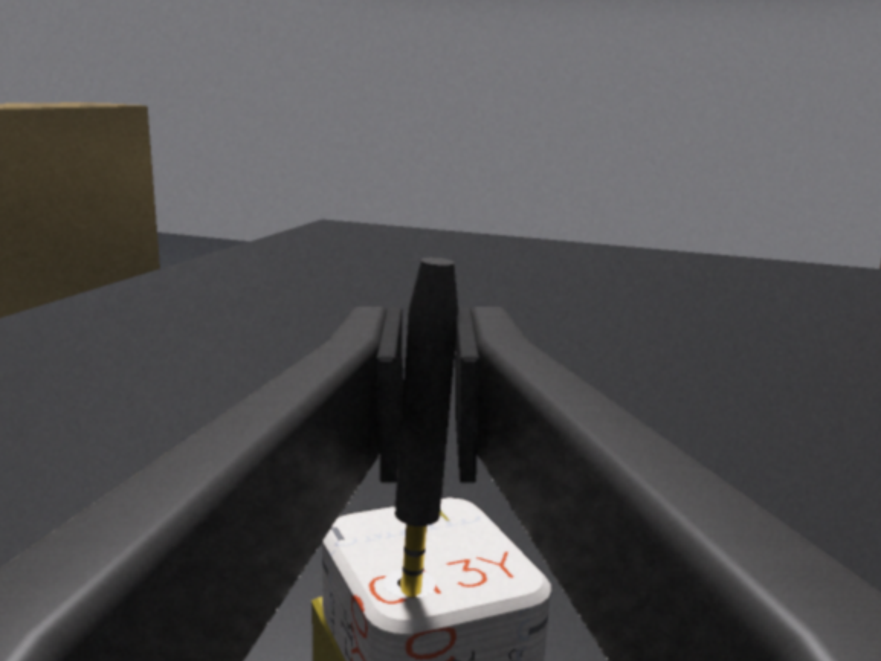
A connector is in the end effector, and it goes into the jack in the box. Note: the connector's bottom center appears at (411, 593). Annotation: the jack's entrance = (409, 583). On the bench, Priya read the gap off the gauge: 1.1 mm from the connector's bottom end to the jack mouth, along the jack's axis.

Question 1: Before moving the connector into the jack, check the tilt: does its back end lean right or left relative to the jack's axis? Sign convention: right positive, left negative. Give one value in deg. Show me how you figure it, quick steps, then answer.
Bottom at (411, 593)
50 mm back along its center line: (435, 285)
If it were straight, that would be at (419, 285)
The difference has a component of 15.6 px right
At about 7.19 px/mm, that's 15.6 / 7.19 = 2.2 mm
Its back end leans asin(2.2 / 50) = 3° that way, so its bottom points left
Final answer: 3

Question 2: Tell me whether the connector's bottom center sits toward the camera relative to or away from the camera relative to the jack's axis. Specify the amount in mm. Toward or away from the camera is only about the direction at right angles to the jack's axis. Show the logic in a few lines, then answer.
Bottom at (411, 593), jack at (409, 583)
Gap along the axis ≈ 1.1 mm
Pushed straight in, it lands at (410, 598)
Its miss has a component of 15.4 px toward the camera
Scale that way ≈ 3.53 px/mm
Offset = 15.4 / 3.53 = 4.4 mm
Final answer: 4.4 mm toward

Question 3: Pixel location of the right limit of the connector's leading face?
(418, 593)

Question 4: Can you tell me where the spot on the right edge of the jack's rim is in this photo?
(422, 583)

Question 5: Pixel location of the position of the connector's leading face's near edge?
(410, 597)

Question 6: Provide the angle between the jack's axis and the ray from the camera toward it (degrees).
57

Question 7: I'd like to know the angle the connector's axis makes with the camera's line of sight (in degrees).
56
